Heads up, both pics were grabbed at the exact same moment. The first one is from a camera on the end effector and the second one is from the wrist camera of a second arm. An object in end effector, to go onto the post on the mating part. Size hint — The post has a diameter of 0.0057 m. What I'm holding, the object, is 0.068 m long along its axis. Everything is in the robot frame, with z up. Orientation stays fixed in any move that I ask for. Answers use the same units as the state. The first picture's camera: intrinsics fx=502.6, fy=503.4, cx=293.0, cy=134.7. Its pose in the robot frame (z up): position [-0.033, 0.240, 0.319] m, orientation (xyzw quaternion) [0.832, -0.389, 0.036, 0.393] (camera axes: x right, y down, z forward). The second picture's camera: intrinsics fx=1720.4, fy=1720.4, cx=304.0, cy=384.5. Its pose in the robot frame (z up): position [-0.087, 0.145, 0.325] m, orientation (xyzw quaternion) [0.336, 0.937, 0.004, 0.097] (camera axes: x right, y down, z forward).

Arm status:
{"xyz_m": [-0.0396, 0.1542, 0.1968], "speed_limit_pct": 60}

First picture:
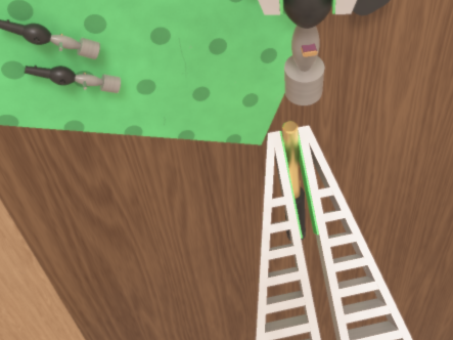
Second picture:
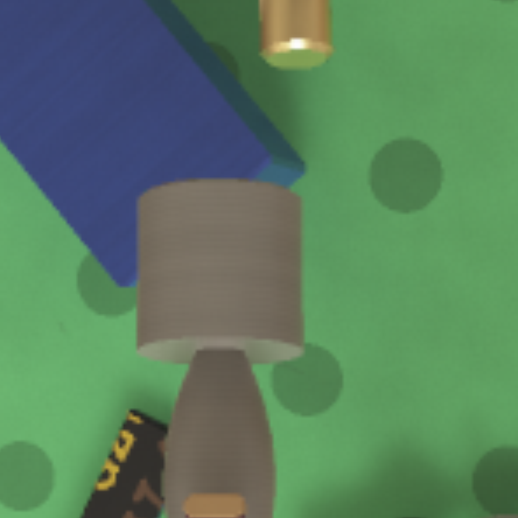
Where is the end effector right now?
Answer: [-0.0396, 0.1542, 0.1968]

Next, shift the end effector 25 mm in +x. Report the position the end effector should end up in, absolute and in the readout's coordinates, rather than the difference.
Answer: [-0.0146, 0.1542, 0.1968]

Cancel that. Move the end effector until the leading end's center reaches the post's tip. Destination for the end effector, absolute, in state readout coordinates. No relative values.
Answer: [-0.0521, 0.1506, 0.2013]
